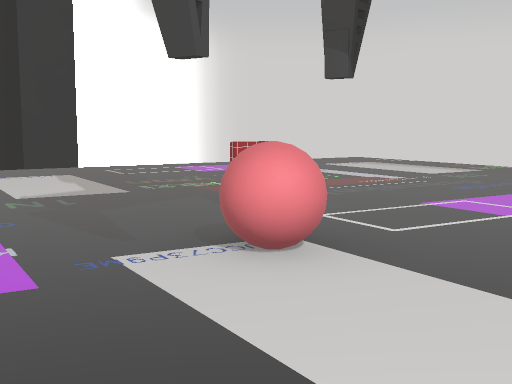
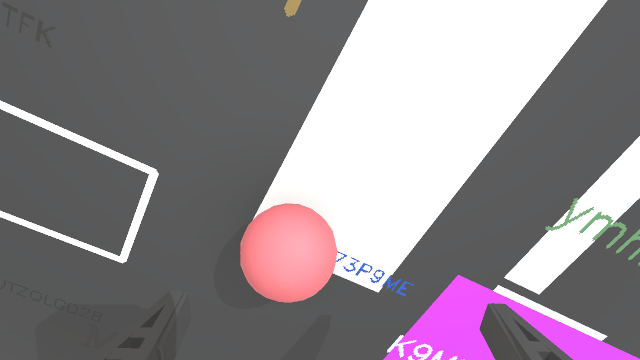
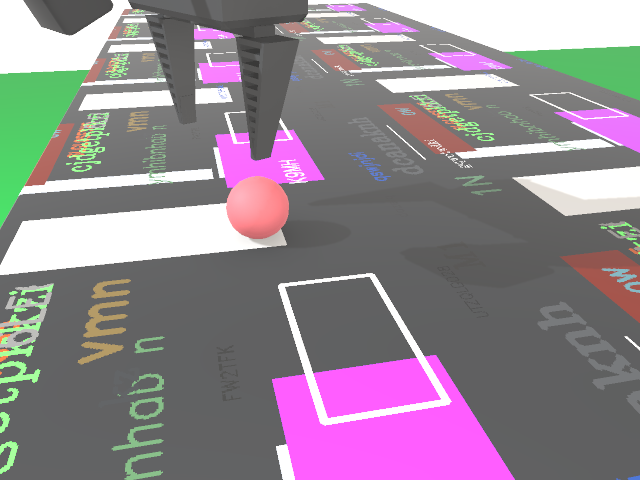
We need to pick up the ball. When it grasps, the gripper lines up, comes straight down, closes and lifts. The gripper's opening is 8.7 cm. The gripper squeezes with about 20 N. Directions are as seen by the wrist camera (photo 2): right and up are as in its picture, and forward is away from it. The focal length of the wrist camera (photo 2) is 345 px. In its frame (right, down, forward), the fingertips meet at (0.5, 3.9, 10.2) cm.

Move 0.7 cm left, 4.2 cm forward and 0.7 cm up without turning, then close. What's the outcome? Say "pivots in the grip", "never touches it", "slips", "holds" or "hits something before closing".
holds
